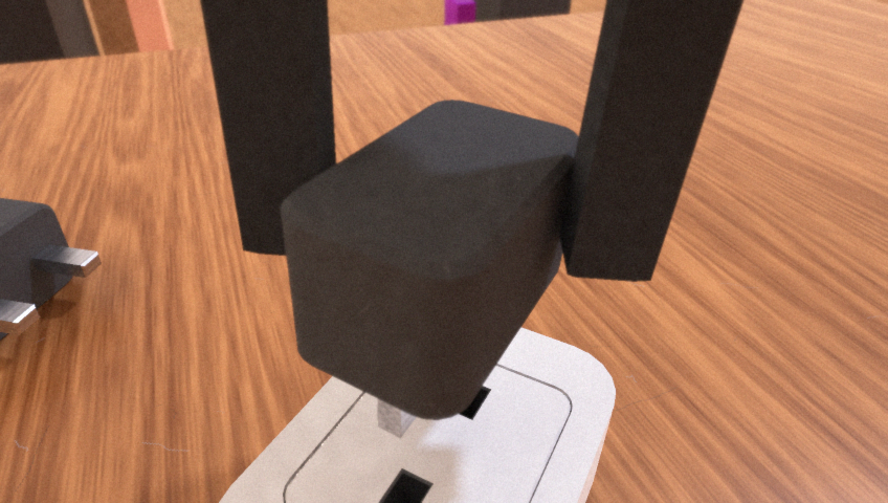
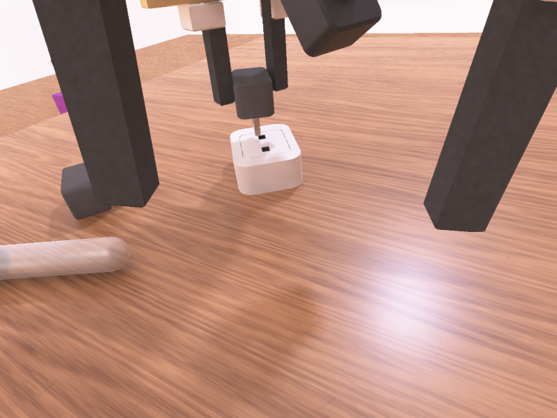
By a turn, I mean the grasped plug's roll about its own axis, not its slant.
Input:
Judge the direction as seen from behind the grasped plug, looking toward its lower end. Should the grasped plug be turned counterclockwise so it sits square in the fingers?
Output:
Yes
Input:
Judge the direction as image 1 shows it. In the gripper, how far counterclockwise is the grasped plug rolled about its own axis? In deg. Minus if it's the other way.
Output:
-26.0
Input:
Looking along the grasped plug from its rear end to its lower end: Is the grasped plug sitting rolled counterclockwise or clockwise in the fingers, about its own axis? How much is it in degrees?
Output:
26.0° clockwise
